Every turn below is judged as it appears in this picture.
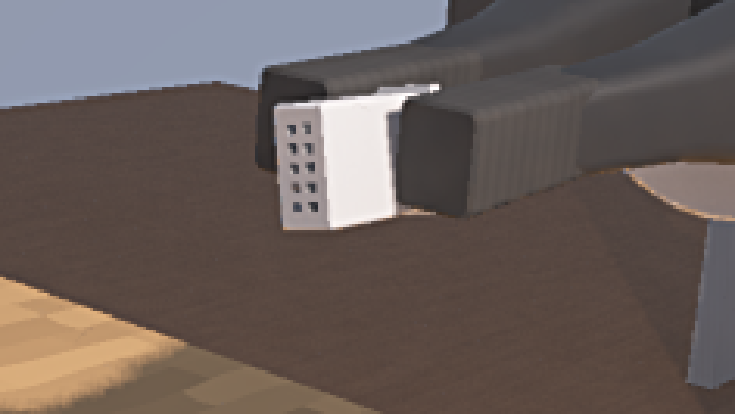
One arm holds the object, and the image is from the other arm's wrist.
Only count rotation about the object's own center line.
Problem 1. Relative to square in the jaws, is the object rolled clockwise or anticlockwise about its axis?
Anticlockwise
